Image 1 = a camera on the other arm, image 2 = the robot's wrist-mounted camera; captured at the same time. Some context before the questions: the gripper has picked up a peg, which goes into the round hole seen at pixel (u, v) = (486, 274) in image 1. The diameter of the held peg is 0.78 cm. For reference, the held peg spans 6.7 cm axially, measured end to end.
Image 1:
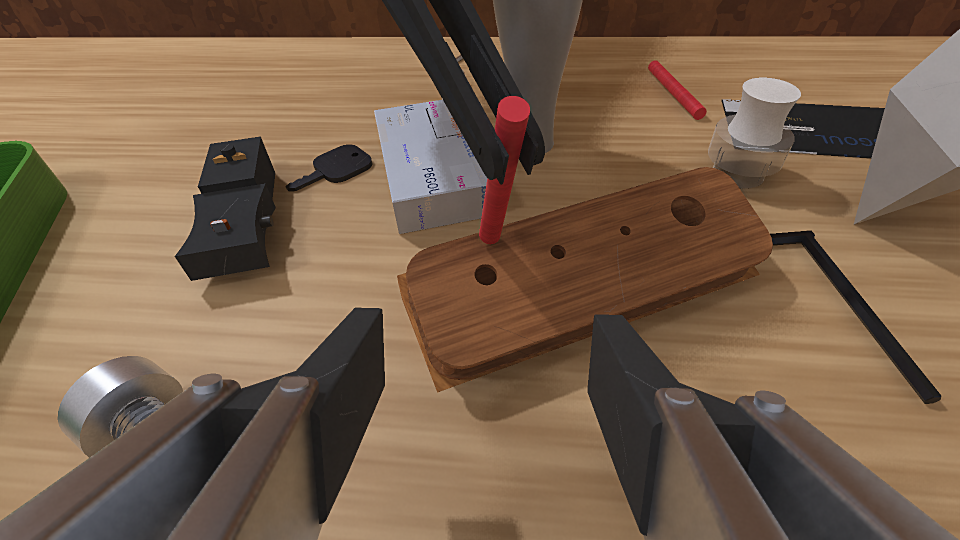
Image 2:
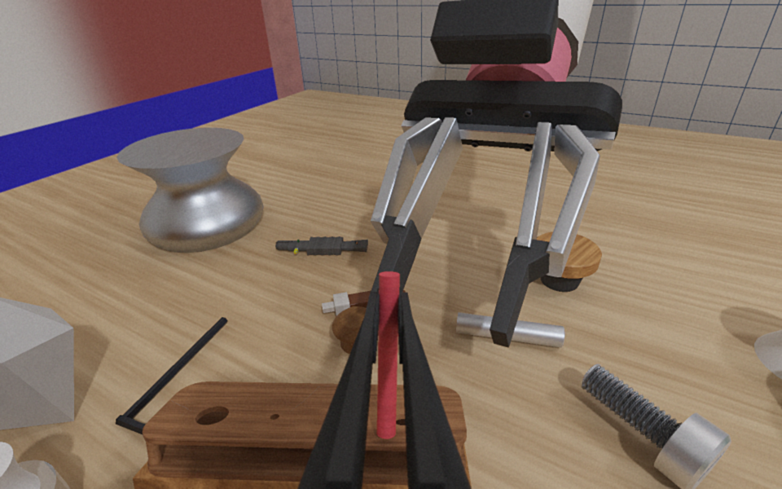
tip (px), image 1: x=489, y=234
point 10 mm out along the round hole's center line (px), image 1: x=489, y=262
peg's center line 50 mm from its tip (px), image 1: x=505, y=151
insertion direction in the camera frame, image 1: [-0.09, 0.42, 0.90]
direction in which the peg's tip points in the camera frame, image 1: [-0.07, 0.38, 0.92]
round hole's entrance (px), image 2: x=402, y=419
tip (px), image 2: x=386, y=432
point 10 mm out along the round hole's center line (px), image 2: x=402, y=399
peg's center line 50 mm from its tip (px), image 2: x=388, y=316
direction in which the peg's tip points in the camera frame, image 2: [-0.02, 0.98, 0.18]
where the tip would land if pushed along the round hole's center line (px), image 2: x=386, y=439
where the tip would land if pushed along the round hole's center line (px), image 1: x=488, y=238
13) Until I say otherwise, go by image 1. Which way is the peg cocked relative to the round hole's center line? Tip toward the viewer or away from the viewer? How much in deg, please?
away, 2 degrees
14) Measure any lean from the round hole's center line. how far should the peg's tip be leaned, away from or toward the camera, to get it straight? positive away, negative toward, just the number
-2°
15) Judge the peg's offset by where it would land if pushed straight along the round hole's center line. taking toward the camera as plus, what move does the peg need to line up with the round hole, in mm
+14.6 mm
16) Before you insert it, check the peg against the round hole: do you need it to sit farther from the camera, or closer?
Closer
